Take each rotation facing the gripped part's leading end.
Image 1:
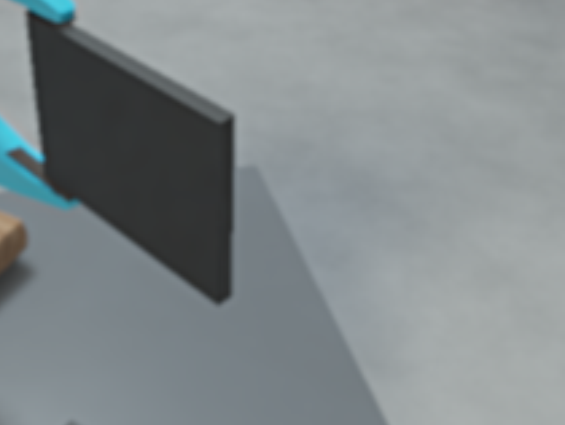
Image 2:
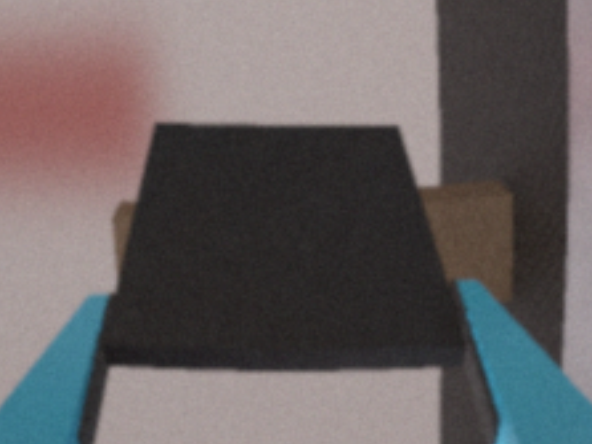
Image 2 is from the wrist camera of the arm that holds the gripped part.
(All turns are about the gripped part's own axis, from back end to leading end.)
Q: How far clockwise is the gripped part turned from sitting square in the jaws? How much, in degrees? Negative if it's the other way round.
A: -3.1
